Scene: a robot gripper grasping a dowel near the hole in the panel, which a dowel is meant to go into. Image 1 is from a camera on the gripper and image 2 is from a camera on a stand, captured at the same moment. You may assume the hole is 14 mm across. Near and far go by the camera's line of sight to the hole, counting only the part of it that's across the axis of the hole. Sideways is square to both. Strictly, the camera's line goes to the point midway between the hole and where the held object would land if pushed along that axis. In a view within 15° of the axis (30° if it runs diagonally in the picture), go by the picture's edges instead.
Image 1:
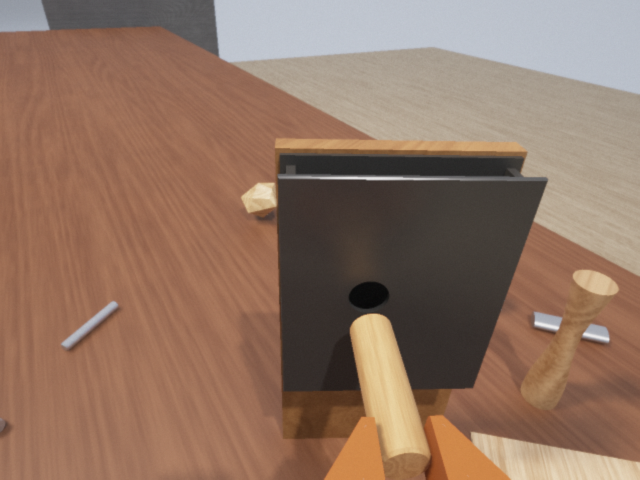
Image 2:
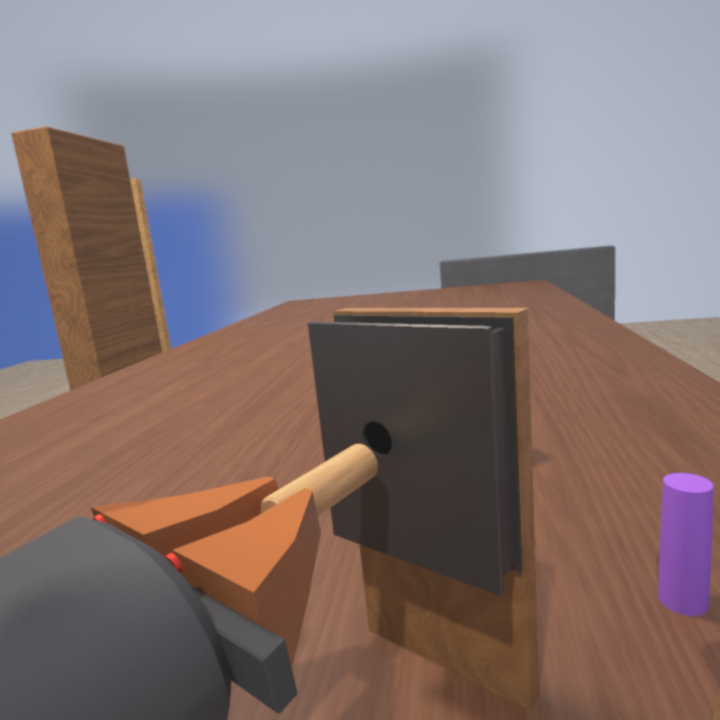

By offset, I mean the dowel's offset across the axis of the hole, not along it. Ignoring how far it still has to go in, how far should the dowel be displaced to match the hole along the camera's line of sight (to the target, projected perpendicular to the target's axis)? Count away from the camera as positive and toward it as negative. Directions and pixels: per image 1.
-5.3 mm
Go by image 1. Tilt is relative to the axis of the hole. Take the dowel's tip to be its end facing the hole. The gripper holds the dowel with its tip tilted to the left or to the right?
The tip is tilted to the left.
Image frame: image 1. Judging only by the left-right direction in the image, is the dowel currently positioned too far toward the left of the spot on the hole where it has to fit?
Yes
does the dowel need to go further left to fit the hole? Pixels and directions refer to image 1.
no
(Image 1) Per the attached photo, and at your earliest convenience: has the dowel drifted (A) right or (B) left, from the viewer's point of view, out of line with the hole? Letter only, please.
B
